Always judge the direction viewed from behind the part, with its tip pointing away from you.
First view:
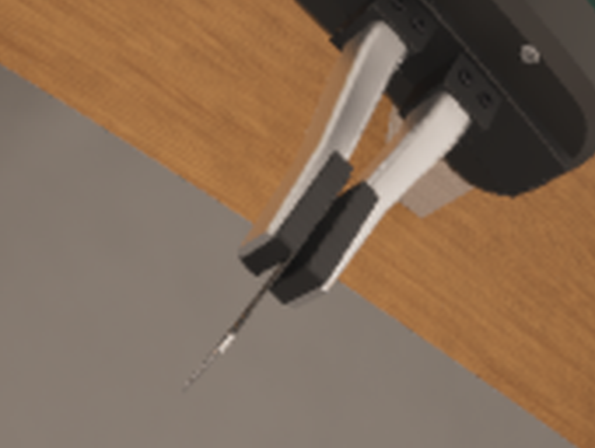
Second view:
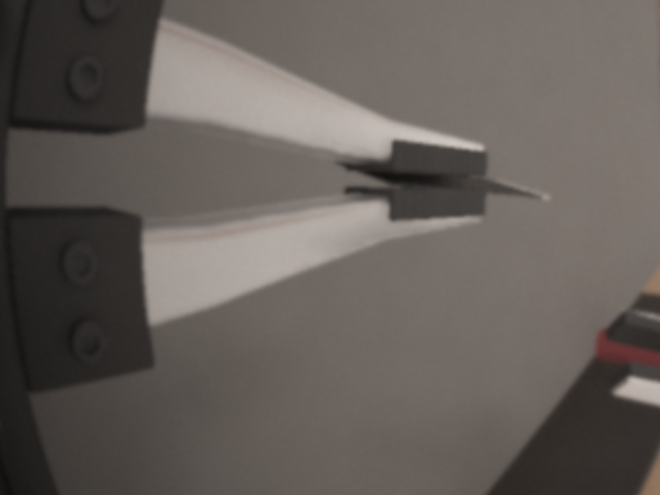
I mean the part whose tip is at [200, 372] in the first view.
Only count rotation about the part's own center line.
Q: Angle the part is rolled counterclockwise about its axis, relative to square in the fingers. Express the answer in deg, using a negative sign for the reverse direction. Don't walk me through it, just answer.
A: -13

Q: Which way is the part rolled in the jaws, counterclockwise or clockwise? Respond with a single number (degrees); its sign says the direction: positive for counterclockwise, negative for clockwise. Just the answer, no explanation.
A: -13

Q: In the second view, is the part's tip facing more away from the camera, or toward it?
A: Away
